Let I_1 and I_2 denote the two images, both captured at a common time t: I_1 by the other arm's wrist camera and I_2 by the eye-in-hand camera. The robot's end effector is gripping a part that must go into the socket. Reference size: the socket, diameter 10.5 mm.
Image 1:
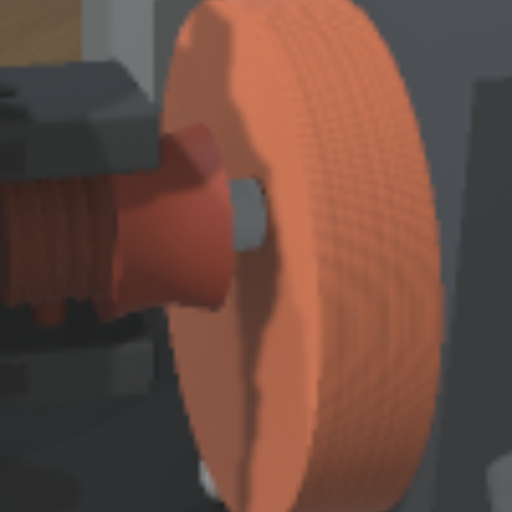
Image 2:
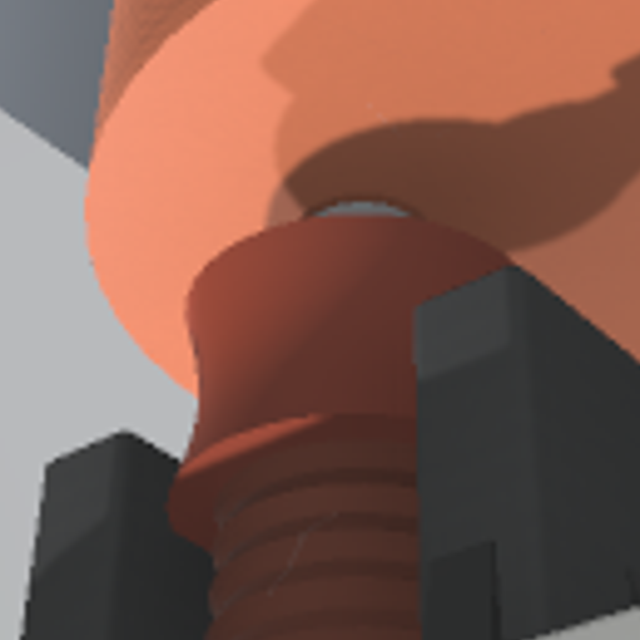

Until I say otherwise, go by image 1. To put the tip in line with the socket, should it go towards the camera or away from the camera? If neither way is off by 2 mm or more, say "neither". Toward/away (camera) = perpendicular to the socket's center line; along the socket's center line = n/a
neither

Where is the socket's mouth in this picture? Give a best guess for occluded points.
(258, 213)

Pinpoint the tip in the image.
(255, 213)

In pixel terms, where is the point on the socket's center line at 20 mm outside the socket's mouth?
(120, 224)

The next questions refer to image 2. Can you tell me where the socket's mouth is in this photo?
(363, 234)

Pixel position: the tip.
(362, 239)

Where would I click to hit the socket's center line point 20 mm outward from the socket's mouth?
(362, 468)

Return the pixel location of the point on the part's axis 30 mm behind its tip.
(360, 613)

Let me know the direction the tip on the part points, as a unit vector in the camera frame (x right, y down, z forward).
[0.01, -0.69, 0.72]

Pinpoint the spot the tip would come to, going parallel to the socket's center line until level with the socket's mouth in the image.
(362, 234)

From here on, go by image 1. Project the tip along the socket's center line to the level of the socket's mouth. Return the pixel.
(258, 212)
